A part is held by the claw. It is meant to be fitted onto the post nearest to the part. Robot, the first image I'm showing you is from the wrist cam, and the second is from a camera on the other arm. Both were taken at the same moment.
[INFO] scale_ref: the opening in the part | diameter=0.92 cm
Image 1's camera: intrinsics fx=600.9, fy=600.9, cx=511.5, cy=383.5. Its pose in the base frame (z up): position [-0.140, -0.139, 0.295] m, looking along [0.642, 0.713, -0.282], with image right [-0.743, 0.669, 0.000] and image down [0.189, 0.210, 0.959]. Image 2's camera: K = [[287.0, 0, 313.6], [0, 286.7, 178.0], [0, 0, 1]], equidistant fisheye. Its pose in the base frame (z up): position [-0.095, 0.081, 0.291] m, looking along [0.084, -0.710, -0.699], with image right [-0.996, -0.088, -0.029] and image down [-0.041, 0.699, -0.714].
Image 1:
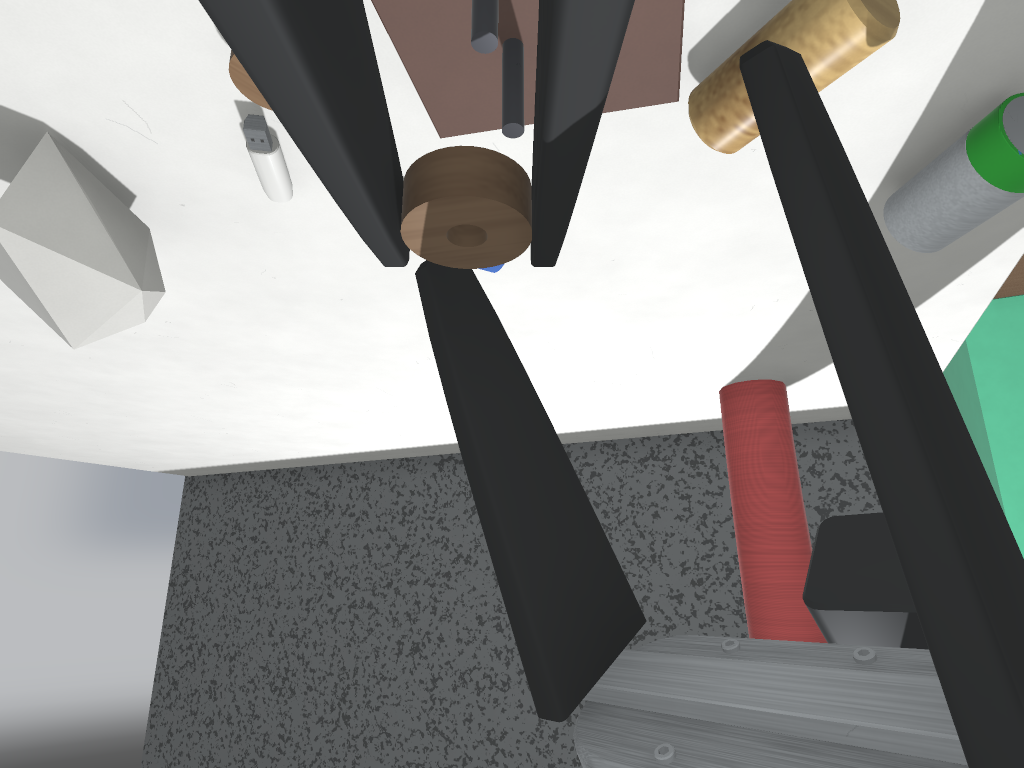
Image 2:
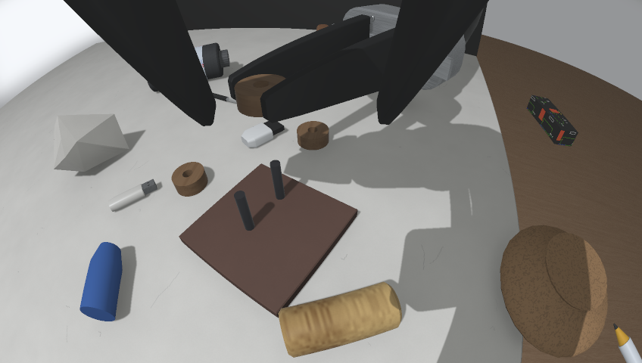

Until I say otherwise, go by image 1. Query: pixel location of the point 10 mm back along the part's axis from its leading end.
(467, 226)
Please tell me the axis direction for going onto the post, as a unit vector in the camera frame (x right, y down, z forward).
[0.00, -0.96, 0.28]
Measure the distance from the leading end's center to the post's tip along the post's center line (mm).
42 mm
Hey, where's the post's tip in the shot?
(484, 42)
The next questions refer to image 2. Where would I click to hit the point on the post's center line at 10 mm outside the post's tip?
(273, 151)
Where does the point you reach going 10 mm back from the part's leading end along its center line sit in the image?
(261, 88)
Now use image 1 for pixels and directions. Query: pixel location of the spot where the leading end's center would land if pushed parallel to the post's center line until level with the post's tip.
(471, 42)
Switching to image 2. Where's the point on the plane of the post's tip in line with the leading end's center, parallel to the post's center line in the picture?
(272, 160)
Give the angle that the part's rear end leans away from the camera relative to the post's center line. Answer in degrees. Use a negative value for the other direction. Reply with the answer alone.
0.8
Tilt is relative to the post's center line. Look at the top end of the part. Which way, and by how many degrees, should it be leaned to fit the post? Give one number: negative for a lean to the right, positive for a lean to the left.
+2.1°
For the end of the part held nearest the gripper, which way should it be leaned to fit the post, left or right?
left
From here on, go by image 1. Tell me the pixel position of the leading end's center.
(467, 188)
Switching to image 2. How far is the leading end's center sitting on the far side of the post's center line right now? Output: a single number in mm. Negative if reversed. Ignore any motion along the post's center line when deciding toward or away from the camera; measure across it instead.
3
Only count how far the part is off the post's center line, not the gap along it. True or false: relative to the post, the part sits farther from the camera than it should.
True
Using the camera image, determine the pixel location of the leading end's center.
(263, 104)
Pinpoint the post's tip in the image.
(274, 163)
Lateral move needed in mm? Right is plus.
2 mm
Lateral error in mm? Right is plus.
-2 mm
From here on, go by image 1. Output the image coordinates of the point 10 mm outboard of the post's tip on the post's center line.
(484, 75)
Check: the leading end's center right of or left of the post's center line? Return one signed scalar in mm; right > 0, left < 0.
-3
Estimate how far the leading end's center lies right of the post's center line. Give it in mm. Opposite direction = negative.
-3
